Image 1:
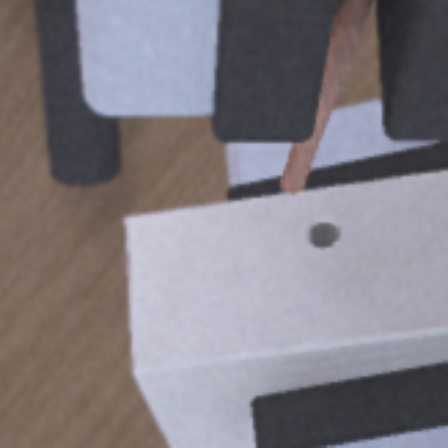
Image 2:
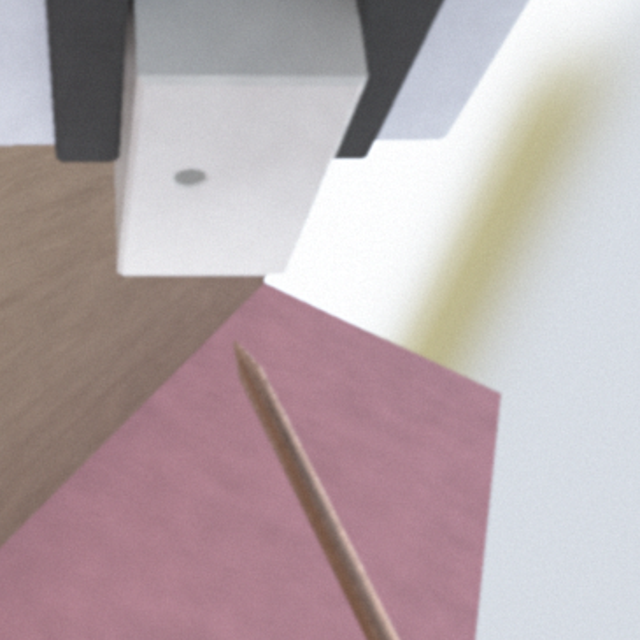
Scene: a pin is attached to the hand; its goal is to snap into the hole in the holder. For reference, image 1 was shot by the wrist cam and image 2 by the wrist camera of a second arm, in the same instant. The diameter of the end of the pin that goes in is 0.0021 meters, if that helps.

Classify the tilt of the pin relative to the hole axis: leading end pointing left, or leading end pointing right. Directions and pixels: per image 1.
left
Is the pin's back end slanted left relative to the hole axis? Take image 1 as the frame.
no
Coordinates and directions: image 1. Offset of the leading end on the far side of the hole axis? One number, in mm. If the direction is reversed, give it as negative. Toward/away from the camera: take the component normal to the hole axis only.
-3.0
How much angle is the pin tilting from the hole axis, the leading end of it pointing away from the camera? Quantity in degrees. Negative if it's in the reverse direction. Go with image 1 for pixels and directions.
20
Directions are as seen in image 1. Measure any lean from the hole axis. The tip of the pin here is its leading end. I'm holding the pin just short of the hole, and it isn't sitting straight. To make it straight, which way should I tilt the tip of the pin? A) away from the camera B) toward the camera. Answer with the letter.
B
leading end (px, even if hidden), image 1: (289, 190)
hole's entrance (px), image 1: (323, 233)
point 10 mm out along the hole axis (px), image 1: (311, 183)
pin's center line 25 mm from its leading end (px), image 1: (314, 119)
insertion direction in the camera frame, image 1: [0.21, 0.44, 0.87]
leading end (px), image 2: (234, 342)
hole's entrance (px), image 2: (189, 179)
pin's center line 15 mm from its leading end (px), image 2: (313, 500)
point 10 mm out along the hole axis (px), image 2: (195, 282)
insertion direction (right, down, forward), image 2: [-0.01, -0.90, 0.44]
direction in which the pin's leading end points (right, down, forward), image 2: [-0.33, -0.76, 0.55]
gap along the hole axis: 14.7 mm
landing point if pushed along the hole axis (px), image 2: (223, 189)
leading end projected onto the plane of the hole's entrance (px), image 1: (308, 265)
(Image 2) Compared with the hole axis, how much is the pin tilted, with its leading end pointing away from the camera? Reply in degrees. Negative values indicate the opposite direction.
7
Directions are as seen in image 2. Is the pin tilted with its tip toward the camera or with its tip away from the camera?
It's tilted 7° with its tip away from the camera.
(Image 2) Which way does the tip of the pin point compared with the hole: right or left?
Left
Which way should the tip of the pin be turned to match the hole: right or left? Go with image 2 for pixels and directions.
Right
